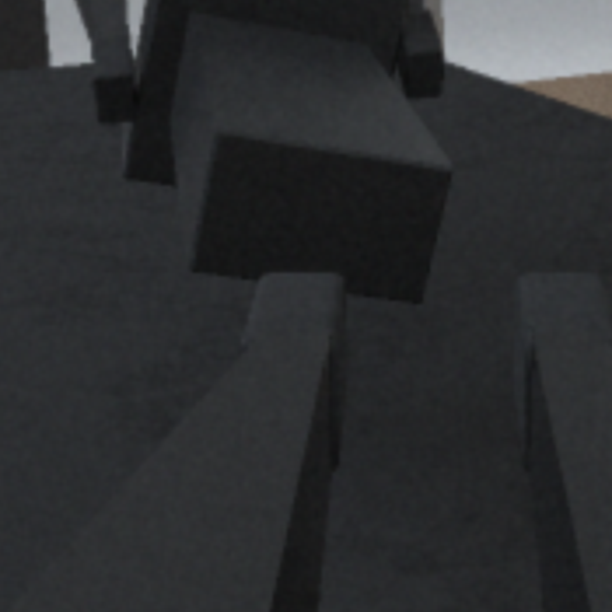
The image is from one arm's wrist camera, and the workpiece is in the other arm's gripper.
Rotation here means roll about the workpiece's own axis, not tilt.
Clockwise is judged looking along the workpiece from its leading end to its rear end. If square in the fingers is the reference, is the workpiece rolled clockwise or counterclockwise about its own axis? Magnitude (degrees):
Clockwise, 15°

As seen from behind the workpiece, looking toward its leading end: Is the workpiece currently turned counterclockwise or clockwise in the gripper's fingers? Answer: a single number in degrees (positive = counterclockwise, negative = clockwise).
15
